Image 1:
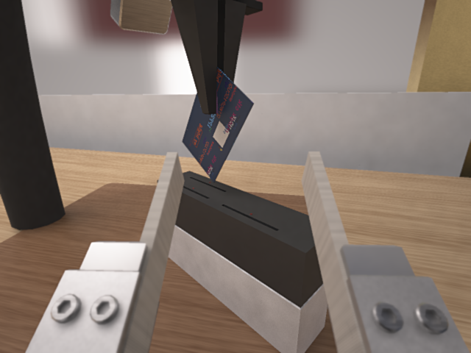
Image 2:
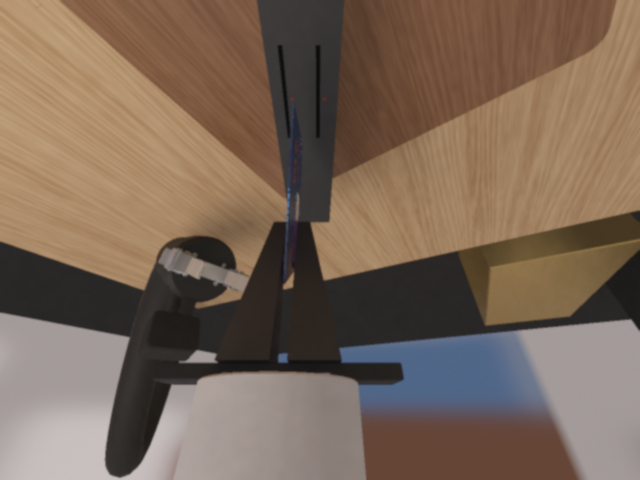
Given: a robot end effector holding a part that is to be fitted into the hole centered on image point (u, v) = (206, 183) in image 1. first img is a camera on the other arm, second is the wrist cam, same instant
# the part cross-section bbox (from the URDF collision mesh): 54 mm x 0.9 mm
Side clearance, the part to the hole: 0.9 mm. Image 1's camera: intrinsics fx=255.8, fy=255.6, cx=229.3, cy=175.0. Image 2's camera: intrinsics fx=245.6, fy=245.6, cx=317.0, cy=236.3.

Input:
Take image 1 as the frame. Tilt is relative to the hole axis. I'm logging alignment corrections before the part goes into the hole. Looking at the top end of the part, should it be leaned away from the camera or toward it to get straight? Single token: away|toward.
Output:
away
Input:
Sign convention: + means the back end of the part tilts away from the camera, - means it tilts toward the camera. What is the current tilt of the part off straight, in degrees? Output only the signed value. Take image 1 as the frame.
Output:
-31
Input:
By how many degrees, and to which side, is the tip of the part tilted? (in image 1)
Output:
18° to the left
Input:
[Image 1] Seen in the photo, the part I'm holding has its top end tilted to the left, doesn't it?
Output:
No
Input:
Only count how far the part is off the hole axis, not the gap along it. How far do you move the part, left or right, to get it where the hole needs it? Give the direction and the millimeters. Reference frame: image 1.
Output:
7.6 mm right
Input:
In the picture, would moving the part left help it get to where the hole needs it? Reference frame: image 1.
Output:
No
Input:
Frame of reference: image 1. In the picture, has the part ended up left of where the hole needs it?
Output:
Yes
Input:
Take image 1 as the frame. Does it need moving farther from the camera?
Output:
Yes.
